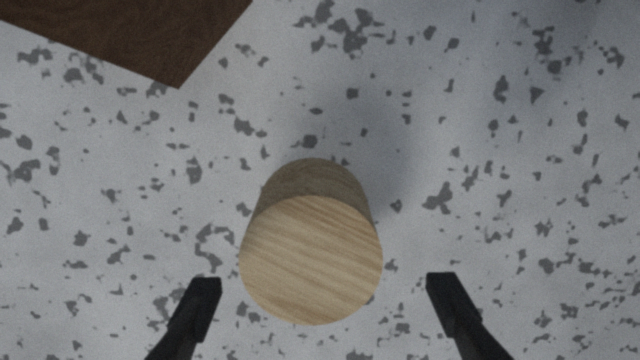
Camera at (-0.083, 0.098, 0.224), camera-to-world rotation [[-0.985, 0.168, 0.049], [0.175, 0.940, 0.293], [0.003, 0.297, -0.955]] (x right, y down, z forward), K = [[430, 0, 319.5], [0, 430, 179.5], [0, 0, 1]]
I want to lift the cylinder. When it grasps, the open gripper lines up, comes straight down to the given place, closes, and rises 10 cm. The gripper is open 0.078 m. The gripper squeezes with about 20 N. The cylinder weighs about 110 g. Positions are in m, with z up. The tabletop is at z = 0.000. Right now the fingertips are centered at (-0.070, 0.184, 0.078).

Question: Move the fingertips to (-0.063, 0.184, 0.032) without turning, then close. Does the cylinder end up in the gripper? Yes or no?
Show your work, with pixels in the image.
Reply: Open fingertips: (228, 237) and (389, 233)
Their height above the table: 0.032 m
Way in: clear.
The fingers overlap it by 0.029 m from their tips.
Width at the pads: 0.060 m
Once gripped, the pads press on it head-on.
Weight: about 110 g
Center of mass: (311, 233), 0.001 m horizontally from the middle of where it's gripped
The pads can hold that.
Answer: Yes

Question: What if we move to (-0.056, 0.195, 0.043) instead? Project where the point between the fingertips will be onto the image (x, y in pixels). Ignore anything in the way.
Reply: (298, 268)

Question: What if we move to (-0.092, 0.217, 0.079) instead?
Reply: (392, 348)

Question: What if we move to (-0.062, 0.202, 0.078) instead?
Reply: (311, 325)

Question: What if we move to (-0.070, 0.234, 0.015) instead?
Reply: (337, 302)
